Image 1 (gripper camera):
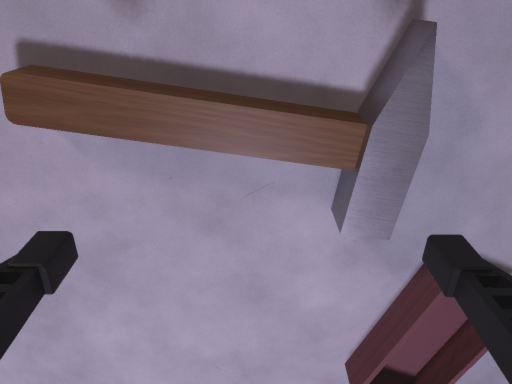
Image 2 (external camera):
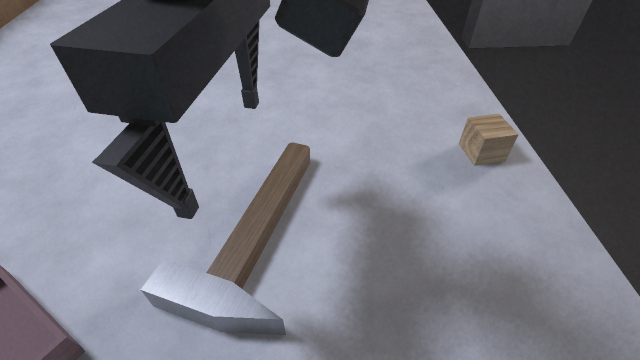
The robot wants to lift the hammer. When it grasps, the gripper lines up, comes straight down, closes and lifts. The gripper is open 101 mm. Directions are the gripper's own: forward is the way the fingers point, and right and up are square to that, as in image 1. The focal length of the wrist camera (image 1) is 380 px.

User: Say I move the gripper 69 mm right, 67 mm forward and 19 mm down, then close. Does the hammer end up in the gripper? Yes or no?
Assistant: No
